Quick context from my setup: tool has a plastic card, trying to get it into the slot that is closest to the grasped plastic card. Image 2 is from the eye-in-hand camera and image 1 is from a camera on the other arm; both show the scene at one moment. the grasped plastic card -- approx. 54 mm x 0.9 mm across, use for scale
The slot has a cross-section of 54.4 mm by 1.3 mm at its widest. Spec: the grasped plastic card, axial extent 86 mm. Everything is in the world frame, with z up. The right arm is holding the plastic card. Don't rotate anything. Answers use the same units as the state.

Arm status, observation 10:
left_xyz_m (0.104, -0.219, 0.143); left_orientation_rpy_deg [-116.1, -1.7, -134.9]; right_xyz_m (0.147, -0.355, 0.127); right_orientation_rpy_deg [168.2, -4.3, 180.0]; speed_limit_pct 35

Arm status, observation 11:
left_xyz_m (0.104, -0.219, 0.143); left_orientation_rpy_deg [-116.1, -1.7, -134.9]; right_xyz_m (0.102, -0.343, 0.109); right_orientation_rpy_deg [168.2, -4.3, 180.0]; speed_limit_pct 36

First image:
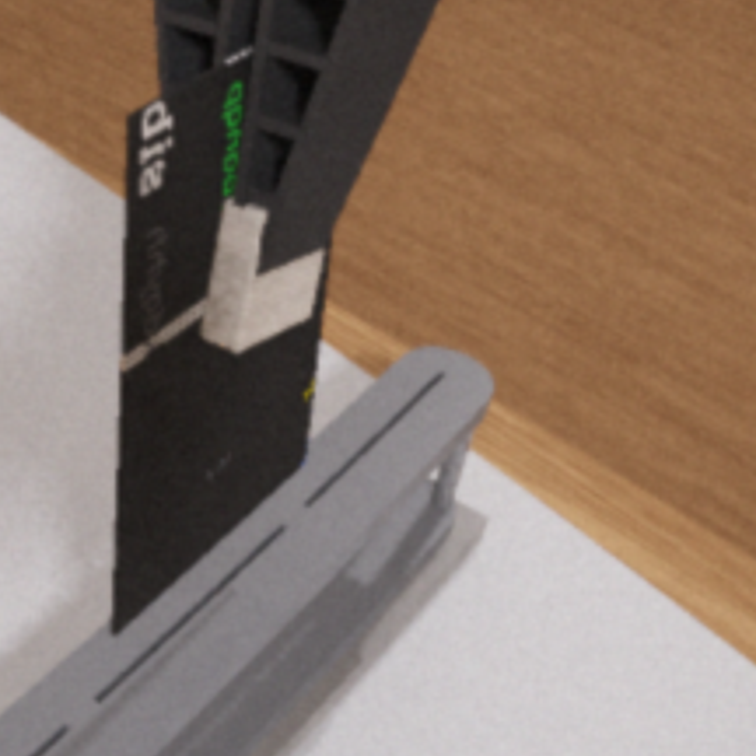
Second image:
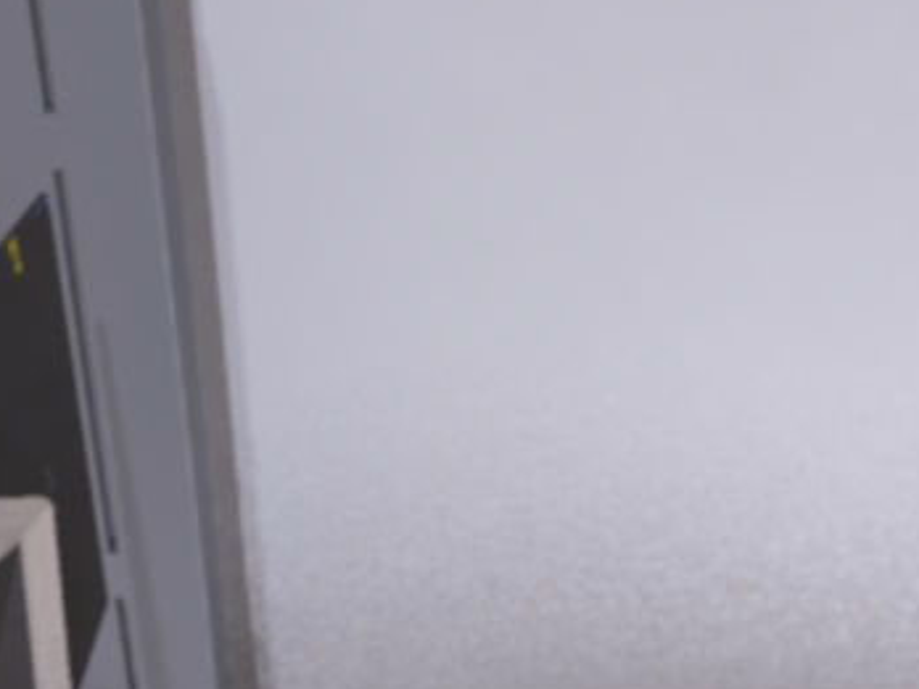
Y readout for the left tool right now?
-0.219 m
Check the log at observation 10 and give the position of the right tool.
(0.147, -0.355, 0.127)
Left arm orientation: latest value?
[-116.1, -1.7, -134.9]
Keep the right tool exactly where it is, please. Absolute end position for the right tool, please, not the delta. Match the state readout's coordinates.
(0.102, -0.343, 0.109)
